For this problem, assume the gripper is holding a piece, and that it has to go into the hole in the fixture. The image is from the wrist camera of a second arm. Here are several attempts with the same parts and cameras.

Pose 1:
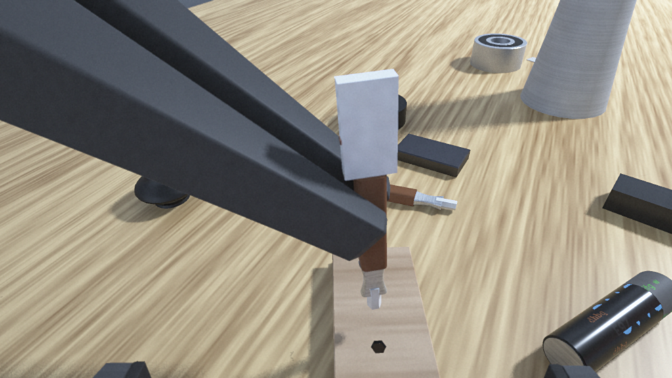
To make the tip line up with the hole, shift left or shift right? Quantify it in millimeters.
right, 2.1 mm
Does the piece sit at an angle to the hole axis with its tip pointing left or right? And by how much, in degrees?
right, 2.9 degrees
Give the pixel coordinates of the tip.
(374, 304)
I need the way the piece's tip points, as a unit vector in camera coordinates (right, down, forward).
[0.08, 0.80, 0.59]

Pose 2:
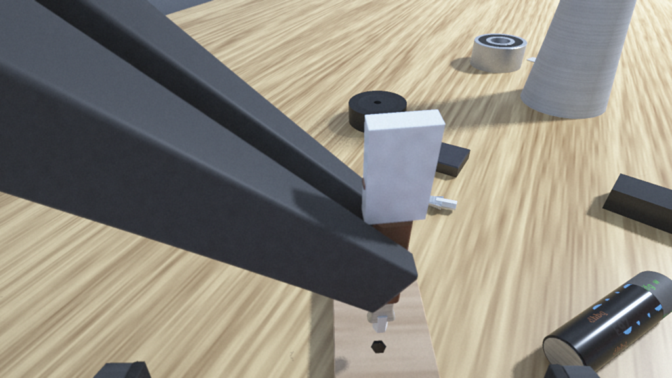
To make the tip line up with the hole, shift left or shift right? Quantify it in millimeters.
0.0 mm
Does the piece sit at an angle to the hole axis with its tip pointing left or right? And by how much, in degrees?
left, 1.4 degrees
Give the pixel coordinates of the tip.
(379, 326)
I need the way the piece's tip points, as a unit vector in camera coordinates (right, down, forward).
[0.03, 0.71, 0.70]

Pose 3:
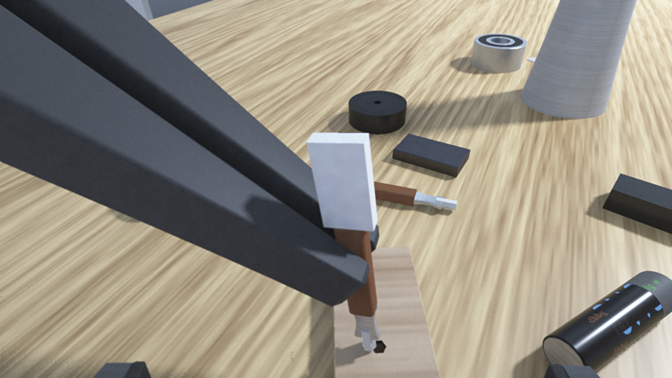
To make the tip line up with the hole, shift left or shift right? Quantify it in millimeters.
right, 2.9 mm
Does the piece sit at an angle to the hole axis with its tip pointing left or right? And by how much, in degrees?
right, 6.4 degrees
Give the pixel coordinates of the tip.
(369, 345)
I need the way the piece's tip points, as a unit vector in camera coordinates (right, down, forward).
[0.14, 0.81, 0.56]

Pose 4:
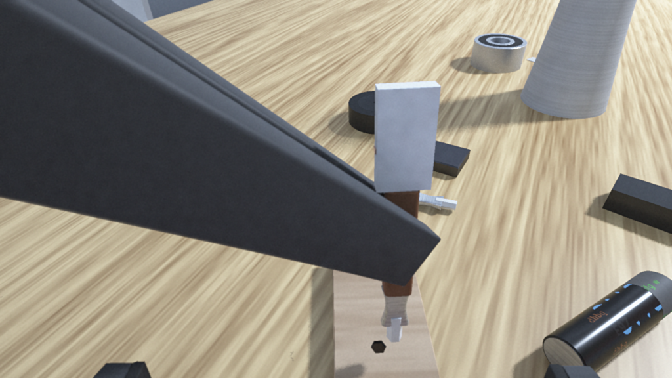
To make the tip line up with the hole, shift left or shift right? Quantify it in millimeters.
left, 4.3 mm
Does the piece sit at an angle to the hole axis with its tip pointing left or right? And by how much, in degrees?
right, 1.8 degrees
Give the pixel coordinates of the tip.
(394, 336)
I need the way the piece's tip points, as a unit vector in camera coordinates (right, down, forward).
[0.04, 0.87, 0.49]

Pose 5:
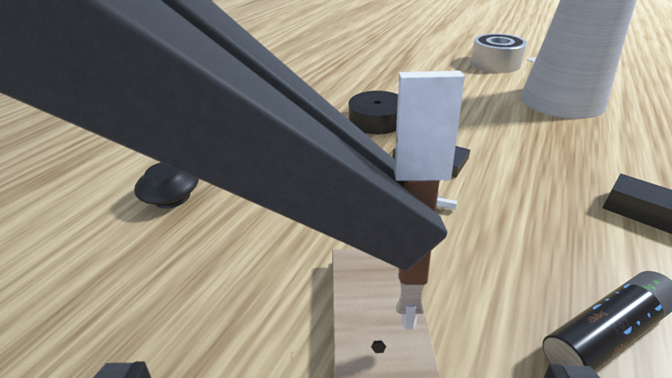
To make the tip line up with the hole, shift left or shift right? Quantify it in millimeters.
left, 8.1 mm
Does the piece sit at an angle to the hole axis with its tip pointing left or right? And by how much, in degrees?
right, 1.6 degrees
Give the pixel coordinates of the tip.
(408, 324)
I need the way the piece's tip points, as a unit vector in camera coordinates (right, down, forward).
[0.03, 0.86, 0.51]

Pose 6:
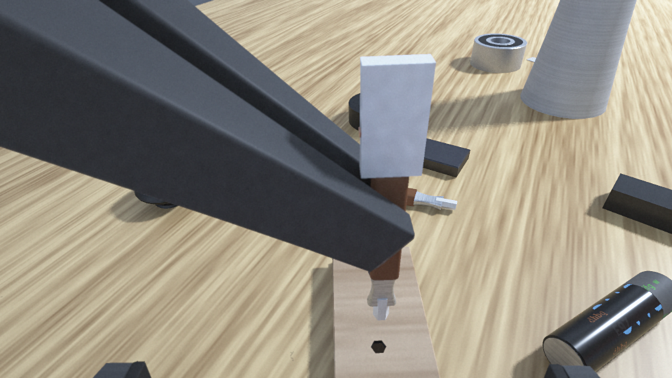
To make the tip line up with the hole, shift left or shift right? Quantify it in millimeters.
0.0 mm
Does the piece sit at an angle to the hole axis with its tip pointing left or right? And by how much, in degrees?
0.0 degrees
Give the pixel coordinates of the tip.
(380, 314)
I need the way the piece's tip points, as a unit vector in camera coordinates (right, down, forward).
[0.03, 0.79, 0.61]
